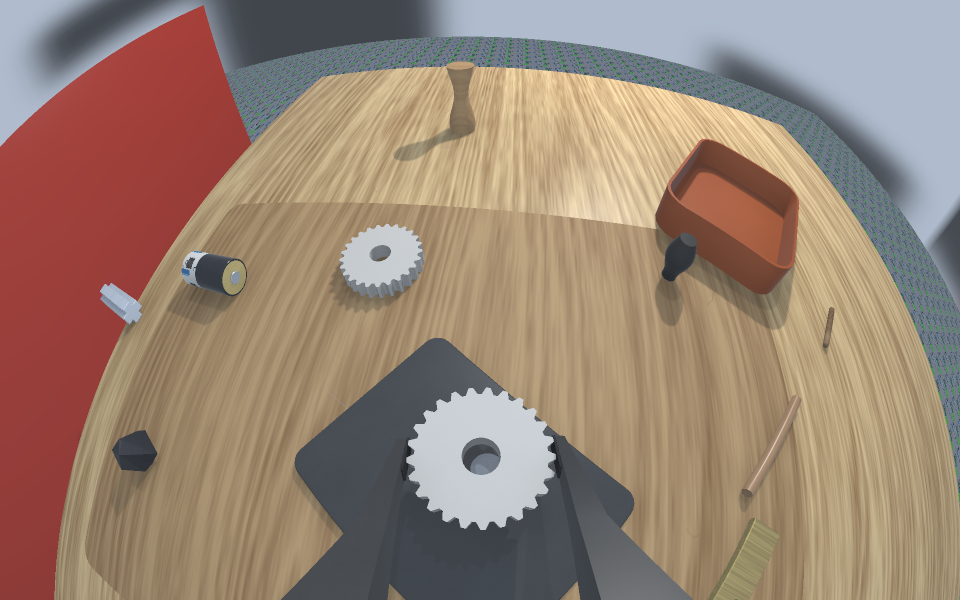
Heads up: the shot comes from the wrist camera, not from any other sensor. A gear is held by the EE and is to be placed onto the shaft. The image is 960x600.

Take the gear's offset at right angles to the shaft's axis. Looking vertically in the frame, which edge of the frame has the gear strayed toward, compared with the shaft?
The top edge
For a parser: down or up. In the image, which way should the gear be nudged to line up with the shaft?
down
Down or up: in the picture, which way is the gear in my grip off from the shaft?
up
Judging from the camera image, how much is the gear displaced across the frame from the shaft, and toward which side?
2.5 mm toward the left
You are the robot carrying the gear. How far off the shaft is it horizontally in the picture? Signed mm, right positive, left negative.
-2.5 mm
